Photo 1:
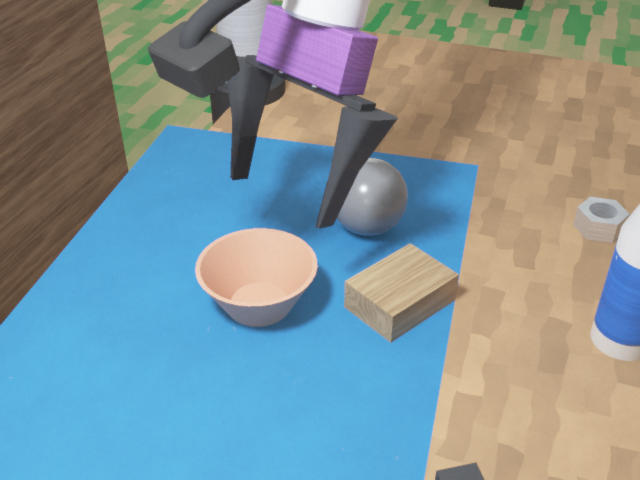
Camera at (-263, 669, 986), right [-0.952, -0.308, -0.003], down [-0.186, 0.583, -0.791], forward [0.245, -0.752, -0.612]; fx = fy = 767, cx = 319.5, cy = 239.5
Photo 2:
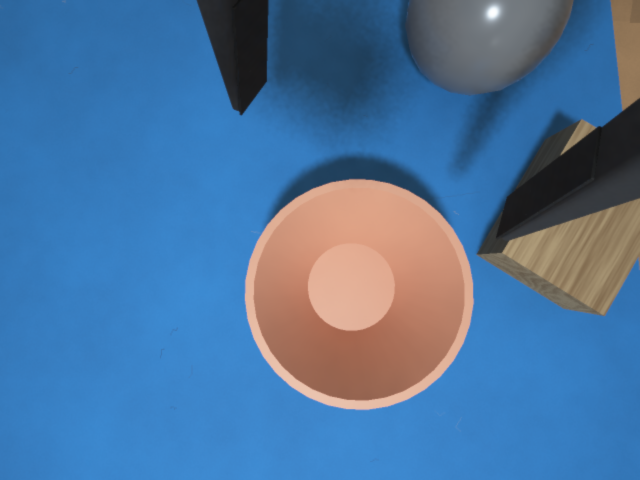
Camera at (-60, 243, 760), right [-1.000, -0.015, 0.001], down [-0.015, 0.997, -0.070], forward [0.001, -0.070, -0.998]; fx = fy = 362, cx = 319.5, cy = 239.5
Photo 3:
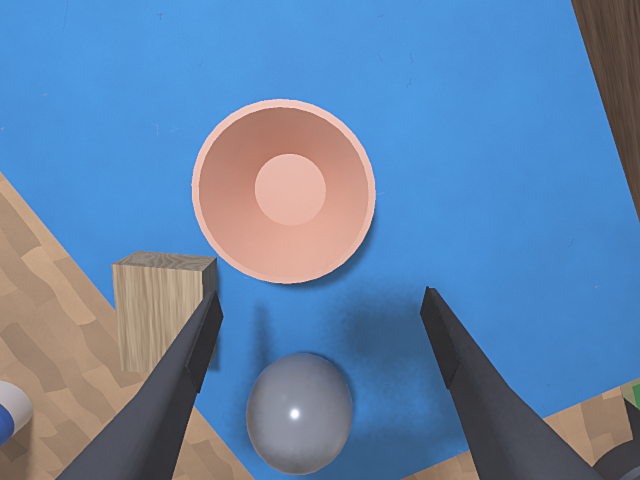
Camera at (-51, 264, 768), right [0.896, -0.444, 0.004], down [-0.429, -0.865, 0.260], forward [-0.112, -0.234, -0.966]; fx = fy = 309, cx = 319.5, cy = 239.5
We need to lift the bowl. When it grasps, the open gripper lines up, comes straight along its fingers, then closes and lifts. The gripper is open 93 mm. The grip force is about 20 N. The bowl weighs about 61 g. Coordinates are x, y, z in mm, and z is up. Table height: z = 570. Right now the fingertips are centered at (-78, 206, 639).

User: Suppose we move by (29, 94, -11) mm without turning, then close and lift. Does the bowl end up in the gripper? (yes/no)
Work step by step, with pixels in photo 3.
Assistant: Open fingertips: (170, 75) and (395, 71)
Their height above the table: 58 mm
Way in: clear.
Between the pads: nothing. They close 40 mm to the side of it.
Answer: no

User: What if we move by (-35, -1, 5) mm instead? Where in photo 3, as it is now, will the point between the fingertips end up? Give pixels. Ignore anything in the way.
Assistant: (254, 339)

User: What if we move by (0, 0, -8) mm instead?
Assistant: (321, 294)

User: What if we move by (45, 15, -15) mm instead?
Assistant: (392, 223)

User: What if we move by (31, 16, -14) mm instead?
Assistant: (364, 234)

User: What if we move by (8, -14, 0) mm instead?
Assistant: (351, 319)

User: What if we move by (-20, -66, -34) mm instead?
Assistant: (339, 377)
